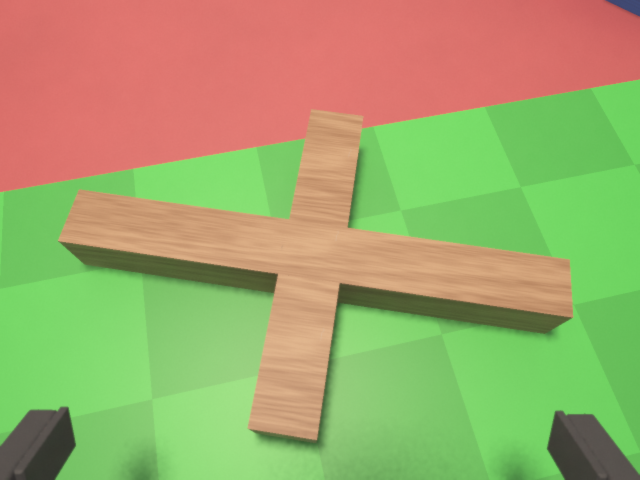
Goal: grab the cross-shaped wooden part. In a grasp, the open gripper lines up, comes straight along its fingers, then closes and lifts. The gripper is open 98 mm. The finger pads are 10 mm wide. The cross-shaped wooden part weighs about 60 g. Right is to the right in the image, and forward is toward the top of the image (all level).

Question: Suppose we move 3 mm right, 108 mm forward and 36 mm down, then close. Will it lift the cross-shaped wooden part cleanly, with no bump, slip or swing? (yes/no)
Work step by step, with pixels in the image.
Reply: Open fingertips: (186, 114) and (457, 117)
Their height above the table: 22 mm
Way in: clear.
The fingers overlap it by 3 mm from their tips.
Width at the pads: 19 mm
Once gripped, the pads press on it about 5° from head-on.
Weight: about 60 g
Center of mass: (313, 262)
The pads can hold that.
Answer: yes
